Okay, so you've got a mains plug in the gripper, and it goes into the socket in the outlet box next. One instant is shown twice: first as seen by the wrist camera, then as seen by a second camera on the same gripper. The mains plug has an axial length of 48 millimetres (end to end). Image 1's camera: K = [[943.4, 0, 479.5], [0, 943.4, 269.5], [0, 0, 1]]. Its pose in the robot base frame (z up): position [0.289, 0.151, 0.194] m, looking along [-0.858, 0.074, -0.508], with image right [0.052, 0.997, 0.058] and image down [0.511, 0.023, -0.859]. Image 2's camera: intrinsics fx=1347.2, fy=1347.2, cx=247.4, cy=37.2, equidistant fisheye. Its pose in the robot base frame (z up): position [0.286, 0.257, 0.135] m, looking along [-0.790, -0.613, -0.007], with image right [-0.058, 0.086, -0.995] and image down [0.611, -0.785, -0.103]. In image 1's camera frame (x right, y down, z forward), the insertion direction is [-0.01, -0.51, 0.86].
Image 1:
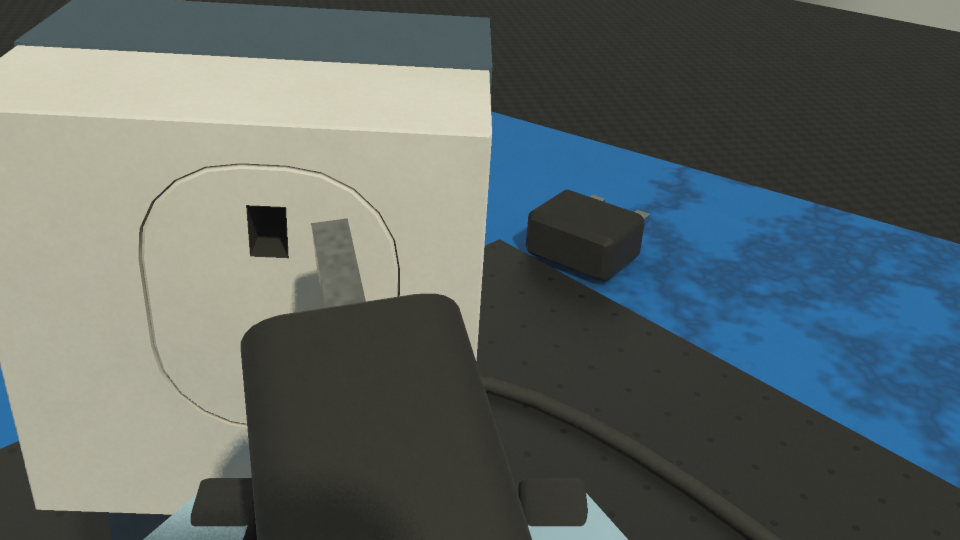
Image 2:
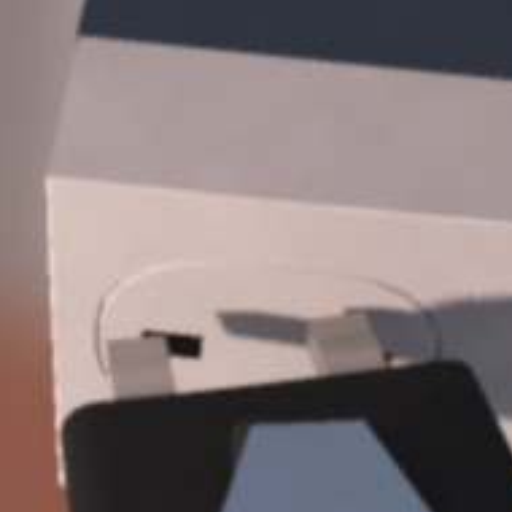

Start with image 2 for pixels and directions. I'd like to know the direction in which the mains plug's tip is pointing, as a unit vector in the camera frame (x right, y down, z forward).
[-0.19, -0.44, 0.88]
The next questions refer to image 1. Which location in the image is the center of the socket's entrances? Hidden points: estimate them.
(272, 308)
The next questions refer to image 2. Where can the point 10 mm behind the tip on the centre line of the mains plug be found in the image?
(253, 398)
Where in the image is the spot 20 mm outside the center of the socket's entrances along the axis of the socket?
(256, 503)
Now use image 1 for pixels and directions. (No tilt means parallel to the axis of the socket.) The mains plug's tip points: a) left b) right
a
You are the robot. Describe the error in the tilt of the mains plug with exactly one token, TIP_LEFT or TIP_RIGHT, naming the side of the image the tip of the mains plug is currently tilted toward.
TIP_LEFT
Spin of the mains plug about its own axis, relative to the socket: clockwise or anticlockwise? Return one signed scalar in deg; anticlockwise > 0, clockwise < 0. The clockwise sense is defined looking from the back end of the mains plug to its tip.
3
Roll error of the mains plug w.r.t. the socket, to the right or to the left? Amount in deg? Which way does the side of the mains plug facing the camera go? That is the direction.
left, 3°
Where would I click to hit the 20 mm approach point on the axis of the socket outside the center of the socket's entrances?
(238, 409)
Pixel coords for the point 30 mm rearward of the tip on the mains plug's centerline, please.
(380, 523)
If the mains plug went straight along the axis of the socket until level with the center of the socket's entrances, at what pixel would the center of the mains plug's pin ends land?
(343, 285)
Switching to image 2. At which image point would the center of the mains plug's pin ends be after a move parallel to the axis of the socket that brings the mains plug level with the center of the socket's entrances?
(238, 304)
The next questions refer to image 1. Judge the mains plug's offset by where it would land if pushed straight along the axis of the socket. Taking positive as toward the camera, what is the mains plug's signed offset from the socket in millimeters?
+6.1 mm
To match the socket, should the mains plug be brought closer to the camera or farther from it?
Farther
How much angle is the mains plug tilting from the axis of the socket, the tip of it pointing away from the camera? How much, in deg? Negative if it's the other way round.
-9
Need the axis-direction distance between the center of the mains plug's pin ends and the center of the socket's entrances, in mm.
4.8 mm
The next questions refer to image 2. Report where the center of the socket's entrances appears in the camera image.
(266, 354)
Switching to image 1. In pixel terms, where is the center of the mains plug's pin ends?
(338, 306)
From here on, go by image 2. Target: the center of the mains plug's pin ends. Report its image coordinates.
(235, 338)
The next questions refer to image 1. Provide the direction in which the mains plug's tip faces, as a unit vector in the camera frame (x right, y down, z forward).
[-0.24, -0.69, 0.69]
